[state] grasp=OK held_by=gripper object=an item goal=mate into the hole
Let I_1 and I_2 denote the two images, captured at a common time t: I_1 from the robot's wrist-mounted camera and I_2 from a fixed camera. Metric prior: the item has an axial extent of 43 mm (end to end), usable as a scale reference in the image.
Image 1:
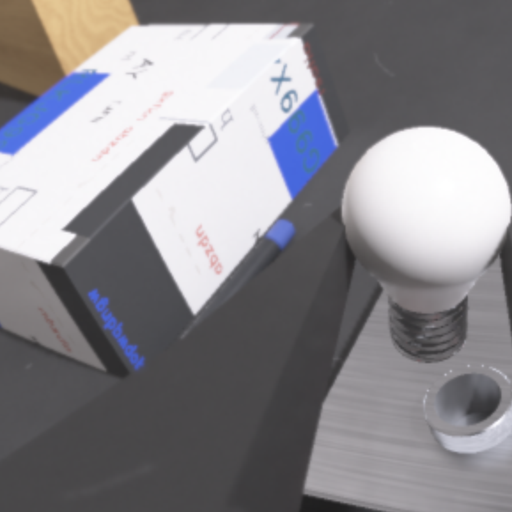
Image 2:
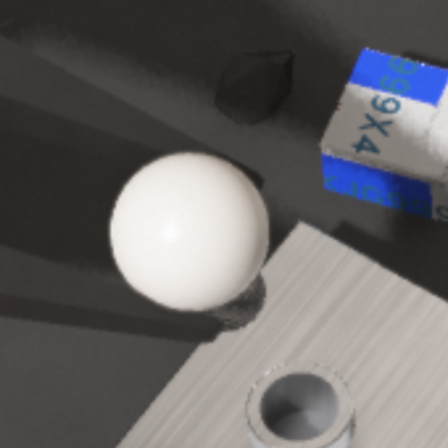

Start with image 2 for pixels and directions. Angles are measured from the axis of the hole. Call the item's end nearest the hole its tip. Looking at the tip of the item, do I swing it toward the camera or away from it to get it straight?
Toward
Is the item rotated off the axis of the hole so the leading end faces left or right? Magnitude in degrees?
right, 8.8 degrees
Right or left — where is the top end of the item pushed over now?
It is pushed over to the left.
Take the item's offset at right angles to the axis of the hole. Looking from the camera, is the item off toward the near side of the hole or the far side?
Far side
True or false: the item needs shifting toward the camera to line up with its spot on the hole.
True
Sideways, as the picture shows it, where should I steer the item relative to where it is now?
Further right
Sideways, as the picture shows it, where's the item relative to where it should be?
Too far left
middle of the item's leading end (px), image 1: (428,334)
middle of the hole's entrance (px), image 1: (467,399)
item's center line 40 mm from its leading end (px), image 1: (425,161)
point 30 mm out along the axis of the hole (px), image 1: (434,303)
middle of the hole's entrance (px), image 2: (299,406)
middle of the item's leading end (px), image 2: (229,296)
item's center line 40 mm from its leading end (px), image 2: (176,209)
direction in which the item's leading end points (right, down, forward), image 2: [0.18, 0.40, 0.90]
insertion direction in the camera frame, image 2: [0.05, 0.58, 0.81]
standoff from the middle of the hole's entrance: 3.3 cm
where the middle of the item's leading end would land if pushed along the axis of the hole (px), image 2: (243,392)
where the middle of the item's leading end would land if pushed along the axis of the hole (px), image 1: (466,439)
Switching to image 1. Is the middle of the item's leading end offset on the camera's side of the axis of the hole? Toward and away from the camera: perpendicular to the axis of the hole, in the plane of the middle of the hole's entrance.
yes
